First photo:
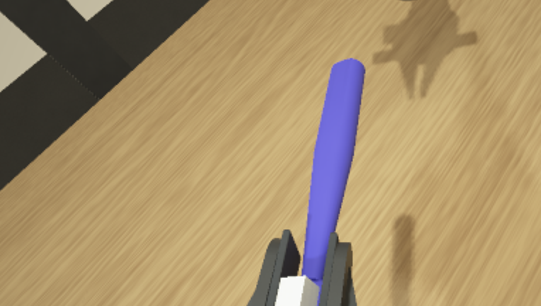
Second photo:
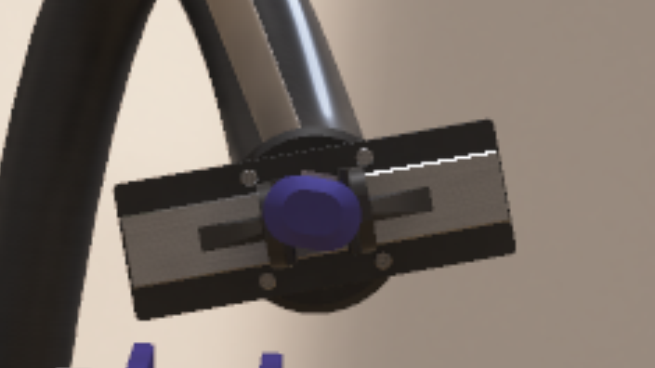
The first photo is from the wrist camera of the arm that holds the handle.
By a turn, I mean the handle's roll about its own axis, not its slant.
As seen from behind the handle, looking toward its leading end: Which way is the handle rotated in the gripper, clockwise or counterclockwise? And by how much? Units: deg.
20° counterclockwise

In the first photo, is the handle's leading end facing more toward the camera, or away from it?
Away

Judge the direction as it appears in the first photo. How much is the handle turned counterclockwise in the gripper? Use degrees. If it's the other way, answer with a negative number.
20
